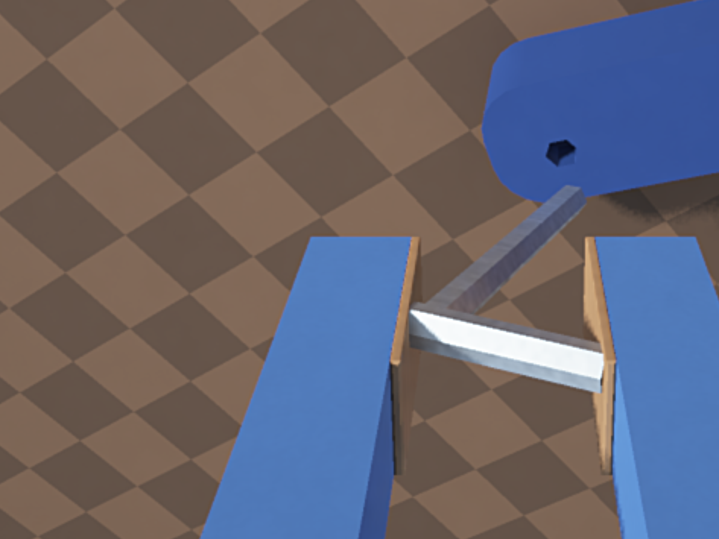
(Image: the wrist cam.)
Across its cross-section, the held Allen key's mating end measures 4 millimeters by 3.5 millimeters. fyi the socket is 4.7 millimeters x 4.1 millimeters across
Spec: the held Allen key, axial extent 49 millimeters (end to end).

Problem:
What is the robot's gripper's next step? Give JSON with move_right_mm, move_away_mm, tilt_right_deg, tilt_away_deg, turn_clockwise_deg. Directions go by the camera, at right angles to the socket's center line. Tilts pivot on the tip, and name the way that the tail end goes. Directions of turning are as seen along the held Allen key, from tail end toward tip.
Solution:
{"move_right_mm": -1.8, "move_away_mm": -1.5, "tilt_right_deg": 15, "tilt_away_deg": 22, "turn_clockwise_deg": -17}

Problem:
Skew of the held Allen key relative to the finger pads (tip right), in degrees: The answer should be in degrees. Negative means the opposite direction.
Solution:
+20
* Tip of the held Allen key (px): x=572, y=198
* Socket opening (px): x=562, y=153
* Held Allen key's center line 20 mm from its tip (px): x=523, y=242
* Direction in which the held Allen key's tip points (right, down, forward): [0.34, -0.13, 0.93]
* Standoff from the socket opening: 8 mm
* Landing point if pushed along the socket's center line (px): x=574, y=163
